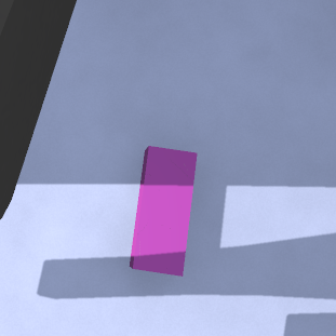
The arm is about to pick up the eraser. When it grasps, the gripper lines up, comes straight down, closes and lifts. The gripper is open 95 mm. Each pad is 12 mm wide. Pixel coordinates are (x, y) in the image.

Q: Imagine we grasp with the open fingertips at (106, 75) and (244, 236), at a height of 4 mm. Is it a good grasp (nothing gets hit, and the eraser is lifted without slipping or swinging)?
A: No
